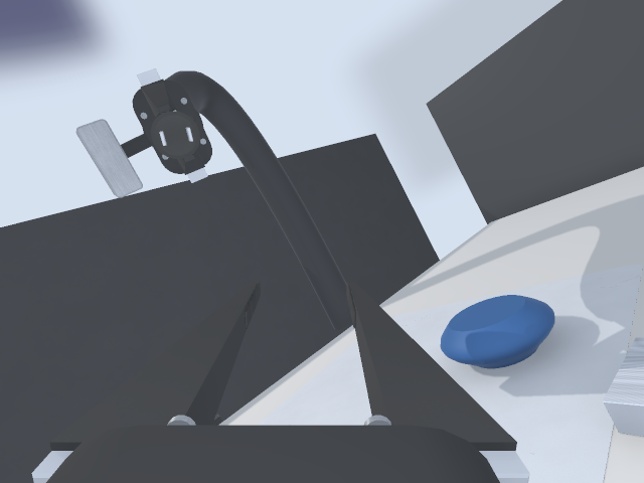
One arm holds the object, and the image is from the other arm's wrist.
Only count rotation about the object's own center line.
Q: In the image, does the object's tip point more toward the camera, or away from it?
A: toward
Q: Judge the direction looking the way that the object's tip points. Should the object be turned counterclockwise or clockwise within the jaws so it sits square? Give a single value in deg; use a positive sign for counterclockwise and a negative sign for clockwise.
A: -12
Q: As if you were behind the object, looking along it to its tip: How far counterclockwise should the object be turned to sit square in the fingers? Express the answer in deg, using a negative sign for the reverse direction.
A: -12
